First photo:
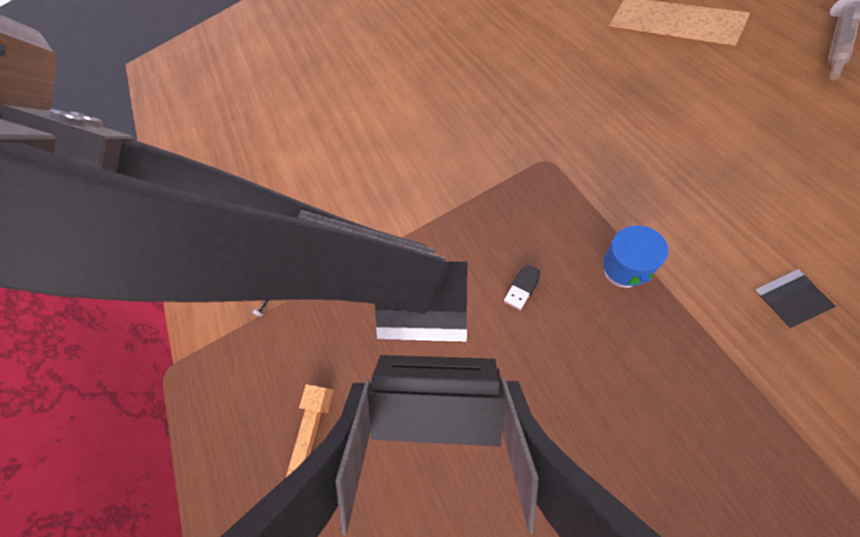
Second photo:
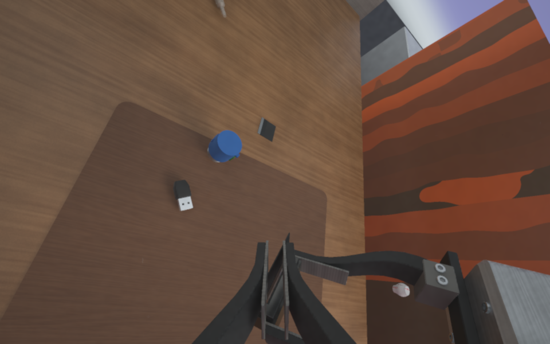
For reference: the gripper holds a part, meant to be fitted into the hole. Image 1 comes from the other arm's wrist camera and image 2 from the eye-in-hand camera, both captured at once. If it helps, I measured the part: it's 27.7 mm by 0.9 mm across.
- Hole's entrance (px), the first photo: [435, 366]
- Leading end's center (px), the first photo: [421, 339]
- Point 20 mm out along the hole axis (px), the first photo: [434, 311]
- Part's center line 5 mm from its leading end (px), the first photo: [421, 324]
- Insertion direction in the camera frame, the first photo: [0.02, 0.94, 0.34]
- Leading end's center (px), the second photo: [277, 278]
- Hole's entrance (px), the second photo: [277, 280]
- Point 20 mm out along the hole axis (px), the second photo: [278, 263]
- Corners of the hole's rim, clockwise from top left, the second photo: [286, 260], [288, 261], [268, 303], [266, 302]
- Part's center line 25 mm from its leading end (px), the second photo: [278, 254]
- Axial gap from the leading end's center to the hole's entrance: 0.0111 m
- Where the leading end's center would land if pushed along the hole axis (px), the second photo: [277, 288]
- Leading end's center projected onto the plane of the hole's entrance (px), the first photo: [422, 369]
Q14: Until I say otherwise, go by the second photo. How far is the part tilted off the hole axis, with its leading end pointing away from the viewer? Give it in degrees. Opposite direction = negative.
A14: 0.1
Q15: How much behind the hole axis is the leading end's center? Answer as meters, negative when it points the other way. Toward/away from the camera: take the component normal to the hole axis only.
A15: -0.0044
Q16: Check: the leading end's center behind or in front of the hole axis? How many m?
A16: In front, 0.0044 m
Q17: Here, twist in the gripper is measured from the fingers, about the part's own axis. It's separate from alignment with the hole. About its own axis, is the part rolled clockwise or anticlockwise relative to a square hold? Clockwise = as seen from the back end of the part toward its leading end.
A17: Clockwise
